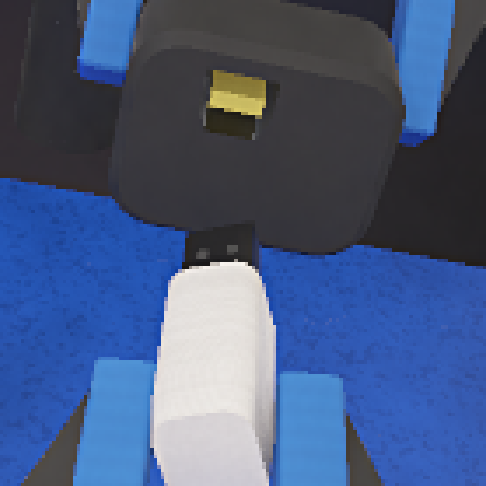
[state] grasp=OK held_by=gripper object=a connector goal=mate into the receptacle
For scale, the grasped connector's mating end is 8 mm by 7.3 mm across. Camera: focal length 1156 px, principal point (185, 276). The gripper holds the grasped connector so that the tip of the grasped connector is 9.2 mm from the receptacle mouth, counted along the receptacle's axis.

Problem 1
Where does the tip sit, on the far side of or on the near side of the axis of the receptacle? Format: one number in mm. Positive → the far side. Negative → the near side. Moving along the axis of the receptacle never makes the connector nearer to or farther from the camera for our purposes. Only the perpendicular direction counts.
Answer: 14.5
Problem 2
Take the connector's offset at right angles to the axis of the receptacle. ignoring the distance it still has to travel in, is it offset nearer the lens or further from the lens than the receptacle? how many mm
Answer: further from the lens, 14.5 mm
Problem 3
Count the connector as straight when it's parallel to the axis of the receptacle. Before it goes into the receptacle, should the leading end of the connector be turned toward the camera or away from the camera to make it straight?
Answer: toward
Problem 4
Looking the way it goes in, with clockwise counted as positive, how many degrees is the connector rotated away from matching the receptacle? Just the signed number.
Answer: -26
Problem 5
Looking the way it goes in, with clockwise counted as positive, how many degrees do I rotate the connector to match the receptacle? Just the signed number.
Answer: +26
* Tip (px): (226, 251)
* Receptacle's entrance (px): (236, 106)
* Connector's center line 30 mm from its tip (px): (214, 414)
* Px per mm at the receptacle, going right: 8.5
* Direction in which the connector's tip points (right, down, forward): [0.07, -0.55, 0.83]
